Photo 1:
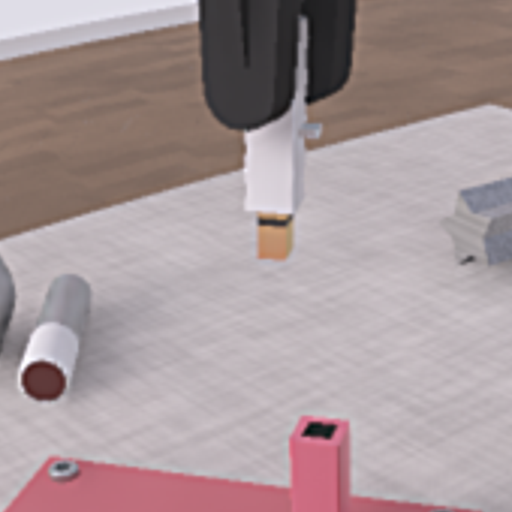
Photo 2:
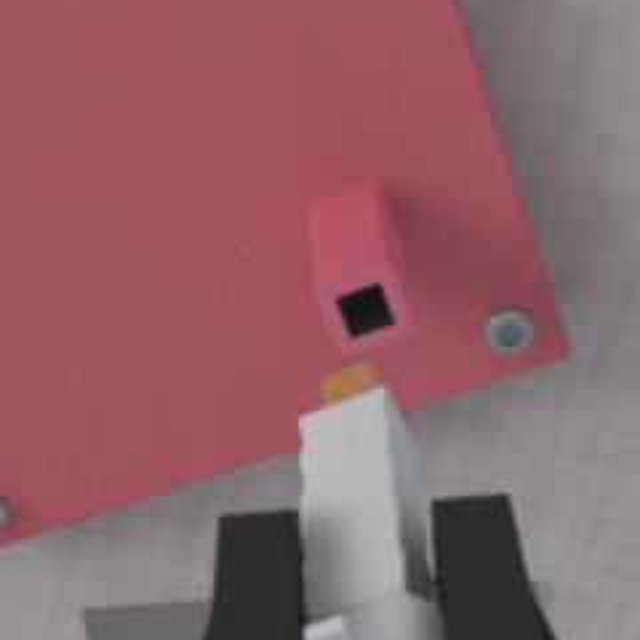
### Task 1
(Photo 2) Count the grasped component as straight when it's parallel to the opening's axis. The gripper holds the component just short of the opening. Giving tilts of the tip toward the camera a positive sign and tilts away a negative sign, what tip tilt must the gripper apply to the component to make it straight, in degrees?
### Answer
-3°

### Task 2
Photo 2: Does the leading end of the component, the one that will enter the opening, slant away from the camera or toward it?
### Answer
toward

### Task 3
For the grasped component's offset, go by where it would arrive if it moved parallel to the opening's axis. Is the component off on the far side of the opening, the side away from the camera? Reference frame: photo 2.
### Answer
No

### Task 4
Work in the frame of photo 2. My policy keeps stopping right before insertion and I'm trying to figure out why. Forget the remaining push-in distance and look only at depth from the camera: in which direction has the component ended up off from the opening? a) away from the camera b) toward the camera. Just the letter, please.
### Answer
b

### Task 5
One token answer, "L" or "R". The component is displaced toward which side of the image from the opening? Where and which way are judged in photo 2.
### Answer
L

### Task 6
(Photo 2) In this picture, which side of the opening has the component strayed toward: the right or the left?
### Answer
It has strayed toward the left.

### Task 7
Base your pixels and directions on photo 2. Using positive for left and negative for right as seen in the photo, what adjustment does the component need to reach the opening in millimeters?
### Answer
-1.4 mm

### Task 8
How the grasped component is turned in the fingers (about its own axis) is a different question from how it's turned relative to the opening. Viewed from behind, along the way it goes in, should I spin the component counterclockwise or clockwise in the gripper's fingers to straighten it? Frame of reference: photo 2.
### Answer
clockwise
